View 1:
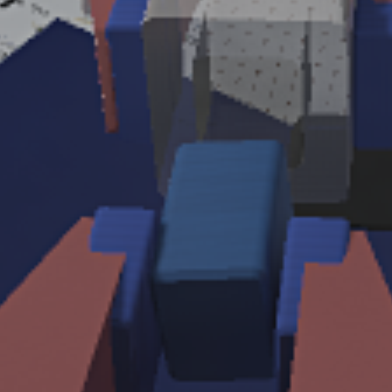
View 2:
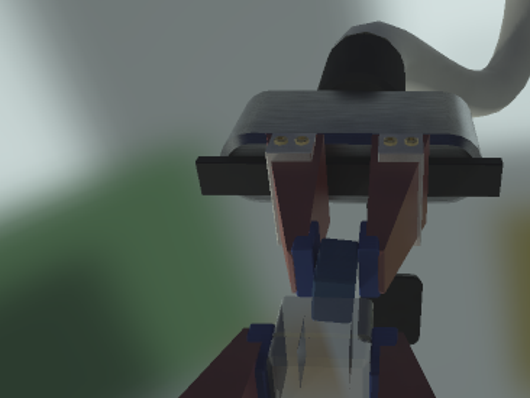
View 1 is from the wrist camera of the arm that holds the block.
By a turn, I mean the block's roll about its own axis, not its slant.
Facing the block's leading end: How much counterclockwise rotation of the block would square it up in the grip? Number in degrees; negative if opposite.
7
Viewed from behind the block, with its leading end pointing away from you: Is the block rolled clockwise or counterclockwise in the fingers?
counterclockwise
